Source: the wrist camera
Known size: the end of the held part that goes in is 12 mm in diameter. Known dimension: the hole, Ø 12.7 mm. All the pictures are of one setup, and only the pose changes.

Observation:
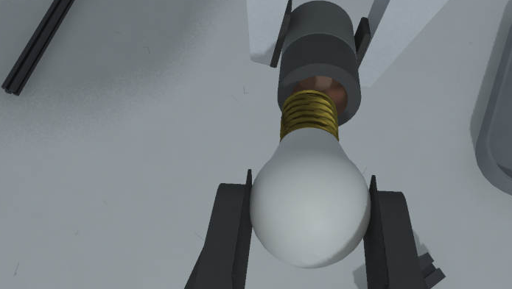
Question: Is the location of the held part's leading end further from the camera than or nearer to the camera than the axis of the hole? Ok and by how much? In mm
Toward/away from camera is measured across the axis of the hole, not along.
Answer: nearer, 0.1 mm
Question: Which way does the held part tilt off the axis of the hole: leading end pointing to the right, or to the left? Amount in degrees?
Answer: left, 1 deg
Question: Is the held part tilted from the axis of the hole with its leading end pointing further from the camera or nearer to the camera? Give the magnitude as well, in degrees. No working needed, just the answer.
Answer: nearer, 3 deg
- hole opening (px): (319, 99)
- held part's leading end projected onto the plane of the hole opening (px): (309, 99)

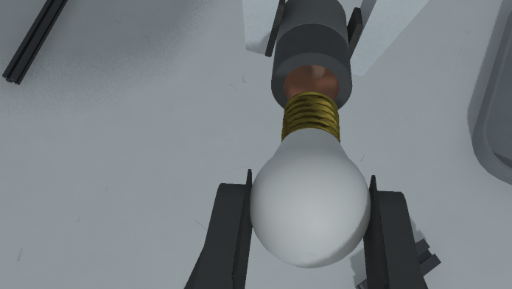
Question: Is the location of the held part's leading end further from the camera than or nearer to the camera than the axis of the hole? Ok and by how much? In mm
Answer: further, 0.3 mm
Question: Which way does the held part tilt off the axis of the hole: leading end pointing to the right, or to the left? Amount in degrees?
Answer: 0 deg
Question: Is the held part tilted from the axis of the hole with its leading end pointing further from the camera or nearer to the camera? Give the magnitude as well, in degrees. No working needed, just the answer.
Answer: 0 deg
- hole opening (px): (311, 88)
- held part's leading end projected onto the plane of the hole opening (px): (311, 89)

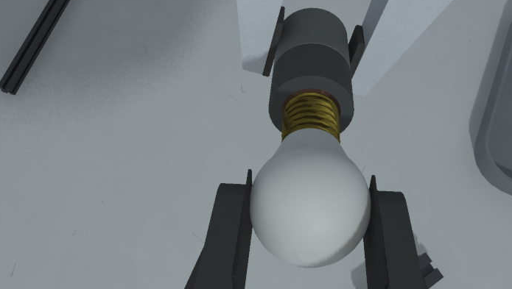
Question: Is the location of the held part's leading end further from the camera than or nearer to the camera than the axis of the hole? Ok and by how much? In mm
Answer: 0.0 mm
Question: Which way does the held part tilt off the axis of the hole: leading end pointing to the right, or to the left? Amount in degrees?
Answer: 0 deg
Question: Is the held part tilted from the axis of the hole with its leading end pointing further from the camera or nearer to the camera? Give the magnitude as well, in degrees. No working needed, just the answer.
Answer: 0 deg
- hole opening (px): (311, 111)
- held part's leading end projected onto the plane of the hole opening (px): (311, 111)

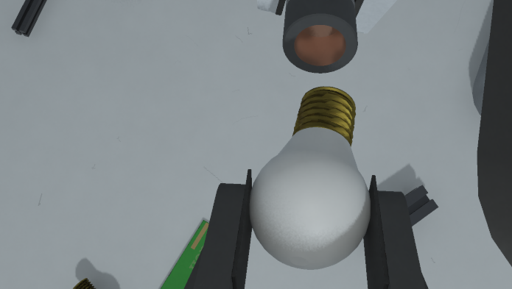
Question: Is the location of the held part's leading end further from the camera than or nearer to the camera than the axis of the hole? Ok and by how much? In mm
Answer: nearer, 1.5 mm
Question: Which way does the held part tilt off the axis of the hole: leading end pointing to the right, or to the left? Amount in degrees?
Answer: right, 8 deg
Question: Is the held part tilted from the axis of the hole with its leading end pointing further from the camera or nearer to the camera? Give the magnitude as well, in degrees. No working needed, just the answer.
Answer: further, 1 deg
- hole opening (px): (320, 46)
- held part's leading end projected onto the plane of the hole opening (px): (327, 41)

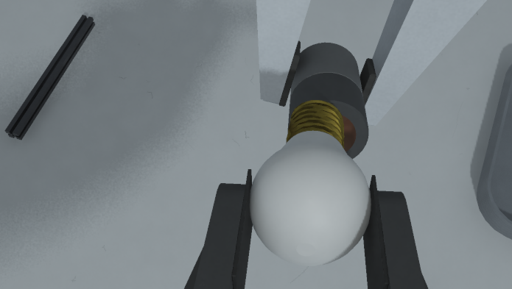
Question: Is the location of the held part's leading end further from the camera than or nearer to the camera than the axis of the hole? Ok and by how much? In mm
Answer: nearer, 5.3 mm
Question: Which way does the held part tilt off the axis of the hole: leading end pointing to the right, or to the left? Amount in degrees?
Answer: right, 3 deg
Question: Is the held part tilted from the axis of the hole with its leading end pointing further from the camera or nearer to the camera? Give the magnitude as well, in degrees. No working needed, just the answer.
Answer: 0 deg
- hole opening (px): (328, 135)
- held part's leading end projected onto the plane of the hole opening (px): (316, 116)

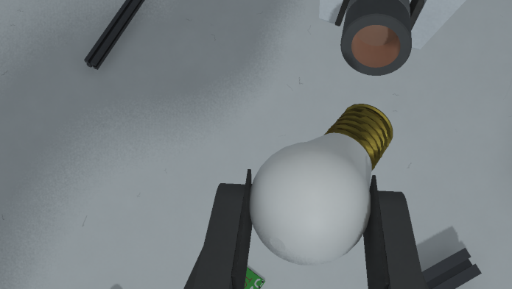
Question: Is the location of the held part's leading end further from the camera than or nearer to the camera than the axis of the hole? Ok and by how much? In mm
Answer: further, 1.4 mm
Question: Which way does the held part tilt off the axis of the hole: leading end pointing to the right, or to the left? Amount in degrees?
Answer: right, 21 deg
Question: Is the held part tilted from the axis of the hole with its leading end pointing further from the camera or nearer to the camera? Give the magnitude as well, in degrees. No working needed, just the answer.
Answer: further, 2 deg
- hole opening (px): (375, 46)
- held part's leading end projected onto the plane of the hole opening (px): (373, 51)
